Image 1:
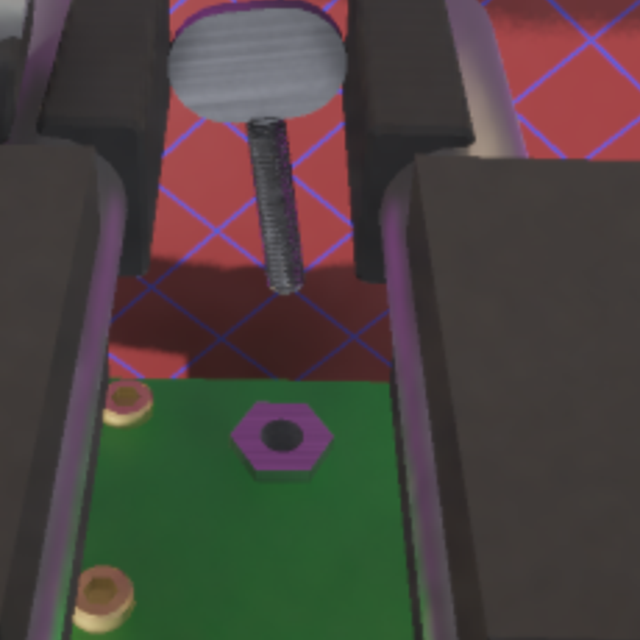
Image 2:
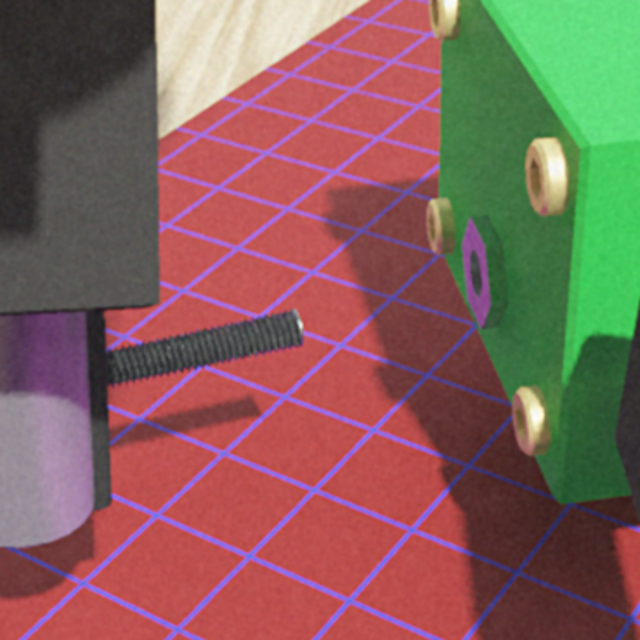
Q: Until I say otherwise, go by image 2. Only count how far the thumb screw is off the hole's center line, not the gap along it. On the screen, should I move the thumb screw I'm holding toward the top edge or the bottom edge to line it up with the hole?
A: top
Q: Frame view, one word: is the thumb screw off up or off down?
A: down
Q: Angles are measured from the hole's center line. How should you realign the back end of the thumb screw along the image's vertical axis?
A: Tilt it up
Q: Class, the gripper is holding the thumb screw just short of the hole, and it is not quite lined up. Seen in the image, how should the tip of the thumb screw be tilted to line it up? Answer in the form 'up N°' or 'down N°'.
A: down 5°
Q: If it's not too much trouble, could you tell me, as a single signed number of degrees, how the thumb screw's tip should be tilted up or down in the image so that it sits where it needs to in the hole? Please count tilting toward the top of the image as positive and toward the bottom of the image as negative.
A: -5°
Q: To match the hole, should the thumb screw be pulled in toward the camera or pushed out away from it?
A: Pulled in
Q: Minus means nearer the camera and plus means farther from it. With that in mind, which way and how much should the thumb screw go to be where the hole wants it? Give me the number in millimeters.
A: -2.1 mm
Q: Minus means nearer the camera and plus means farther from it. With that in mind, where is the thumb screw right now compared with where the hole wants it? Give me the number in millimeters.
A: +2.1 mm
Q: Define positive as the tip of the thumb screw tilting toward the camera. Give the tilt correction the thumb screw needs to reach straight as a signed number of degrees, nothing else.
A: 6
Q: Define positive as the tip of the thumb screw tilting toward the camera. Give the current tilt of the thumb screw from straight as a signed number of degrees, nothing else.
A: -6
